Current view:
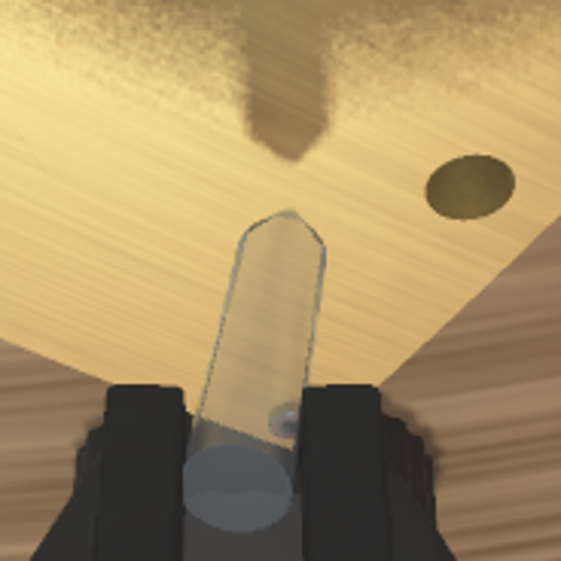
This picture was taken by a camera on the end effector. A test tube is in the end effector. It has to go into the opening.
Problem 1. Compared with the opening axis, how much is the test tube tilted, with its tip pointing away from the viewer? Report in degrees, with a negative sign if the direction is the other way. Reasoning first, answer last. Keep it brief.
If it were straight, the test tube would be seen about 45° from end-on
It's seen about 29° from end-on
Its tail end leans 45 - 29 = 16° toward the viewer, so its tip points away from the viewer
Final answer: 16

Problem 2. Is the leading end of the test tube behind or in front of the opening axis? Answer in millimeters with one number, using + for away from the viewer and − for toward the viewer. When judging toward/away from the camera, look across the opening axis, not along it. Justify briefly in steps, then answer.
Tip at (289, 217), opening at (470, 188)
Gap along the axis ≈ 6.5 mm
Pushed straight in, it lands at (286, 173)
Its miss has a component of 40.7 px toward the viewer
Scale that way ≈ 6.91 px/mm
Offset = 40.7 / 6.91 = 5.9 mm
Final answer: -5.9

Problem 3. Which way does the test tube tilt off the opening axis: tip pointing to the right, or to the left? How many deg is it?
right, 6 degrees

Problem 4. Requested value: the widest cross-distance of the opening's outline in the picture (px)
92 px

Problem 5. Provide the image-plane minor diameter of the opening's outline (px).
64 px

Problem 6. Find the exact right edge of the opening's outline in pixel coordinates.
(515, 181)

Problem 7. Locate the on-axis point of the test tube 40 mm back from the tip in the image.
(240, 462)
